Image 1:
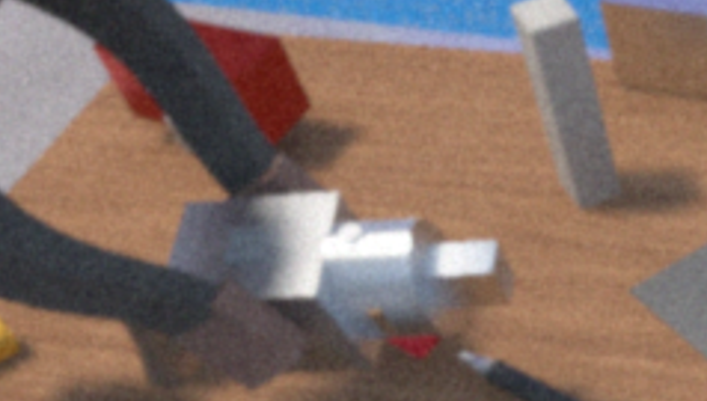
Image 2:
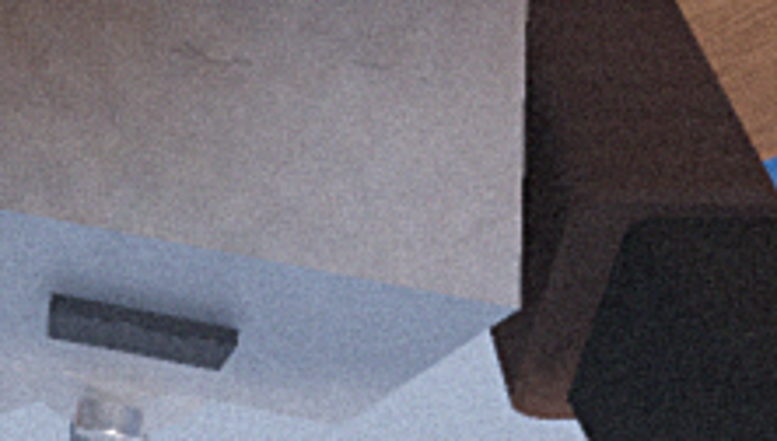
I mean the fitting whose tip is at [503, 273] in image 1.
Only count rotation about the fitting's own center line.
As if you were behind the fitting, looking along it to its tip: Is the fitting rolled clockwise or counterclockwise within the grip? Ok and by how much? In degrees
Clockwise, 10 degrees
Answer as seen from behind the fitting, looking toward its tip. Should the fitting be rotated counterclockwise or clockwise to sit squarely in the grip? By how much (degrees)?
Counterclockwise, 10 degrees
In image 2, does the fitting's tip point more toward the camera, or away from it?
Away
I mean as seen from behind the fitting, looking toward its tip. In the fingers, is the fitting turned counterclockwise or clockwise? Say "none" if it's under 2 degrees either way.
Clockwise
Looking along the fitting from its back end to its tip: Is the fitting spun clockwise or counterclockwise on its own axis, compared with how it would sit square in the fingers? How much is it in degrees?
Clockwise, 10 degrees
